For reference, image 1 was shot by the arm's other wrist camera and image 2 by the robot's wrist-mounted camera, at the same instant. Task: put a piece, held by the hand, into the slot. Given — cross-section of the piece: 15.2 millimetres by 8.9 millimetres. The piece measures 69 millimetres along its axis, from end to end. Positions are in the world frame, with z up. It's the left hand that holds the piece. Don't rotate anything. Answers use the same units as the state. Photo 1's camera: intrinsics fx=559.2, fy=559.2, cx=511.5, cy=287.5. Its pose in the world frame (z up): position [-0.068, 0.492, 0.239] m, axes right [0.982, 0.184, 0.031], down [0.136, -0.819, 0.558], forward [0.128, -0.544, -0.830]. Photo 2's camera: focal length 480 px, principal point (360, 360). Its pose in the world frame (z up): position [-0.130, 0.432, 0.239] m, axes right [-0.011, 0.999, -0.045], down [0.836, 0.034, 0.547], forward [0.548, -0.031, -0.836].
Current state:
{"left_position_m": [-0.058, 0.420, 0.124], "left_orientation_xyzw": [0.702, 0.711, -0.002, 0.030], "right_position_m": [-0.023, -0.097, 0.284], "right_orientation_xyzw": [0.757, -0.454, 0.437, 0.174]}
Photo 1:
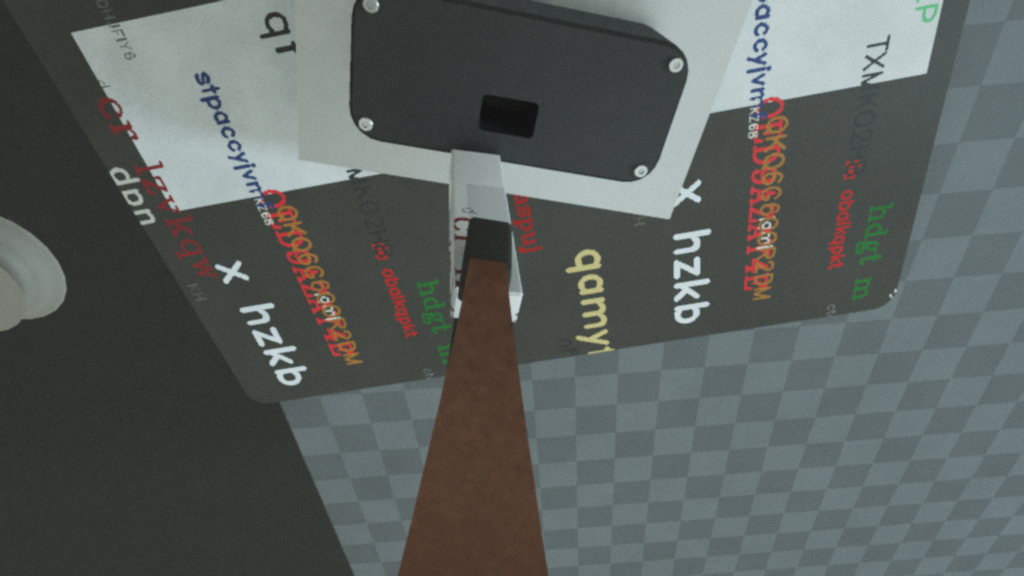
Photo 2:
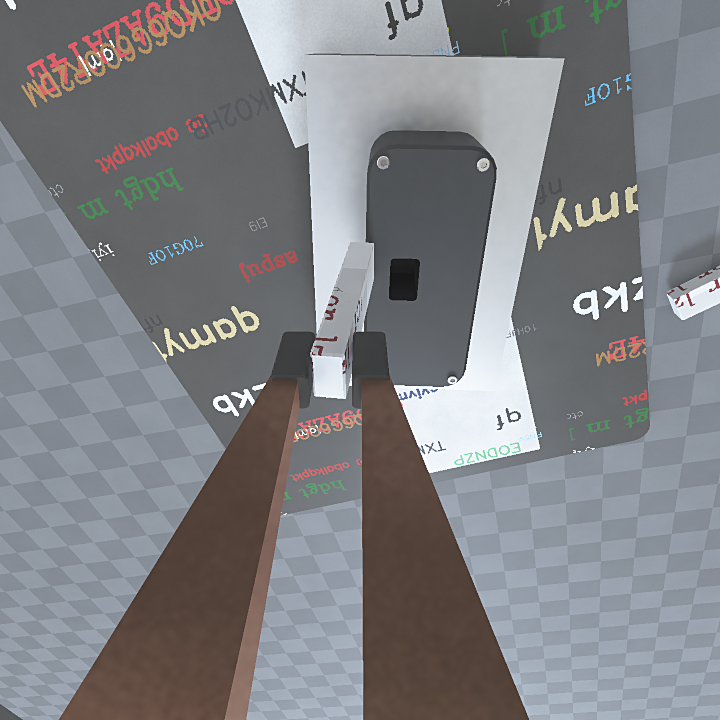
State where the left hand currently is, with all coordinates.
[-0.058, 0.420, 0.124]

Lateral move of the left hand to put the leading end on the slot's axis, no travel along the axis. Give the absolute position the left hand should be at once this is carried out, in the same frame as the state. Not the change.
[-0.050, 0.436, 0.124]
